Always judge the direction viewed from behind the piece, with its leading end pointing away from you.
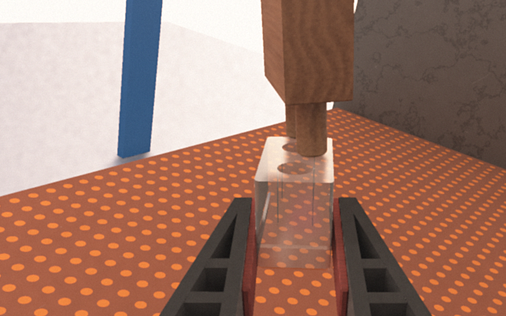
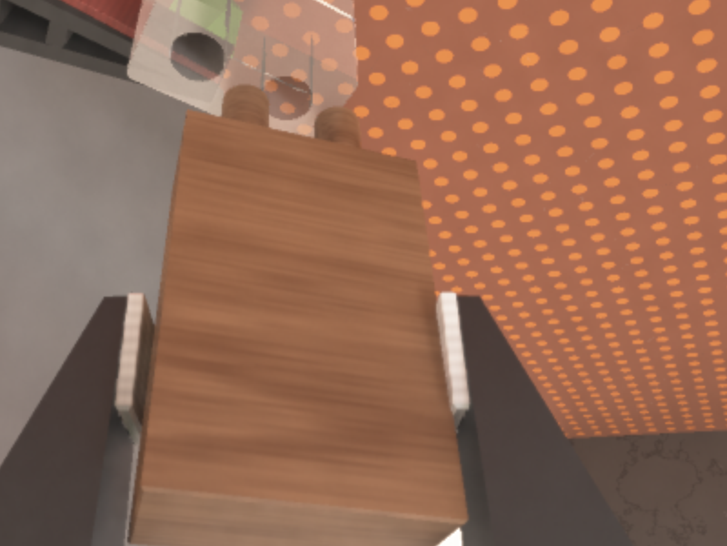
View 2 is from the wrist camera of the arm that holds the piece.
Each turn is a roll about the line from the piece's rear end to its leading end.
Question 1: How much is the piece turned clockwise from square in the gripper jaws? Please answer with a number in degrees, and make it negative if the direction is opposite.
+15
